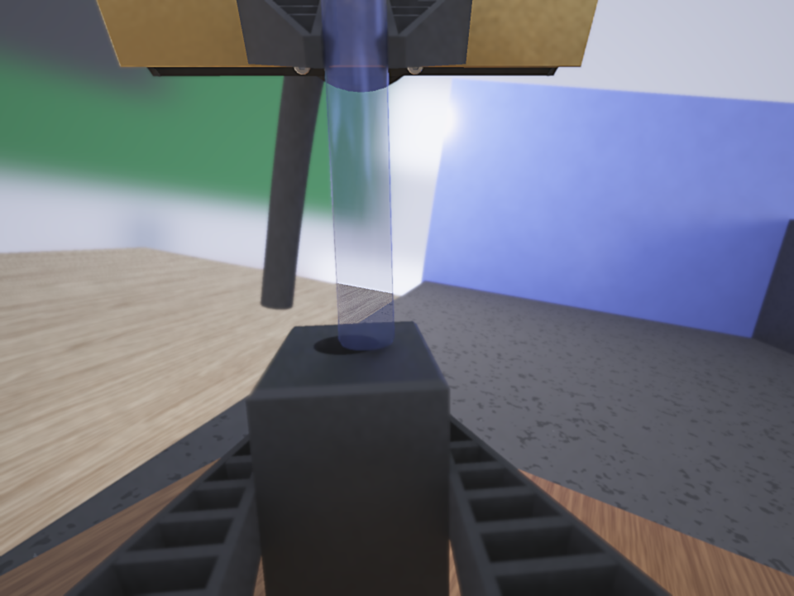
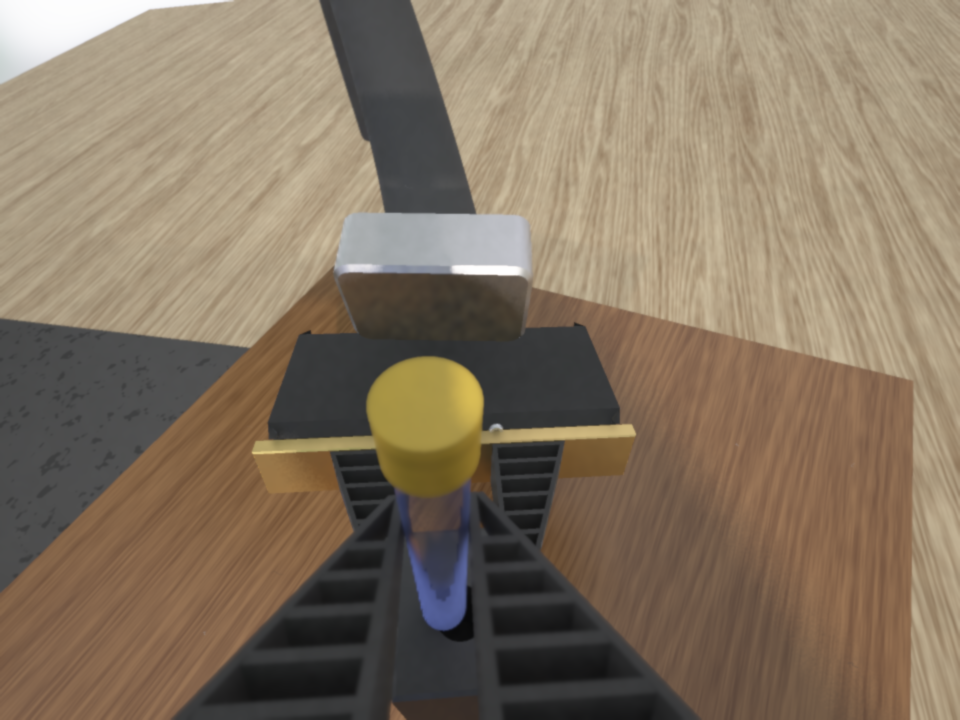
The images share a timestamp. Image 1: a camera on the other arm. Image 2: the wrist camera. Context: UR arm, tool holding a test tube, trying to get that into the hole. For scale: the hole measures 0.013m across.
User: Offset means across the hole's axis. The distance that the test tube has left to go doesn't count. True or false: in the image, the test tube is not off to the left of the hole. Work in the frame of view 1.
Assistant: True
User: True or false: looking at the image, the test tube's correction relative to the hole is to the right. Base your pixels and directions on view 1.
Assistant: False
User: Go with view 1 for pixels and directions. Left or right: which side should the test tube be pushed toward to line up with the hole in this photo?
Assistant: left
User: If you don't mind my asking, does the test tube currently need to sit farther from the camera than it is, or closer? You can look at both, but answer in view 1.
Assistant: farther
